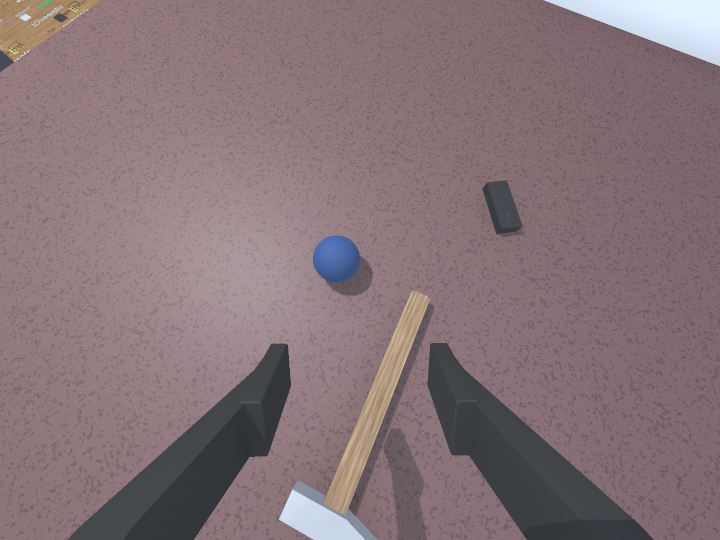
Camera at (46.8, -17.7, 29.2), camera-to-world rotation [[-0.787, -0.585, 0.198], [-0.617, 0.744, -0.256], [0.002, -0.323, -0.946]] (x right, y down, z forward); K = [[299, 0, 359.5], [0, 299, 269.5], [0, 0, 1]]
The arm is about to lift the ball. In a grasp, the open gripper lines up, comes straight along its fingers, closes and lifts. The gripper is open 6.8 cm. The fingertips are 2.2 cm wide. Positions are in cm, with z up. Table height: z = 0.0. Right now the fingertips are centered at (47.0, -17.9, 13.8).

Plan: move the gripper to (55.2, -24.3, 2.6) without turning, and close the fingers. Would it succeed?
Yes

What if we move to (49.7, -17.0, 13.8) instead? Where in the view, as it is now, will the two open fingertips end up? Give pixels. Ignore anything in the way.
(237, 345) and (373, 344)

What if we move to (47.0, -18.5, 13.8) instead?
(297, 355) and (435, 355)

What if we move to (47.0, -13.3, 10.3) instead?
(248, 434) and (369, 433)

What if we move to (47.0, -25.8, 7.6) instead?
(378, 281) and (468, 280)
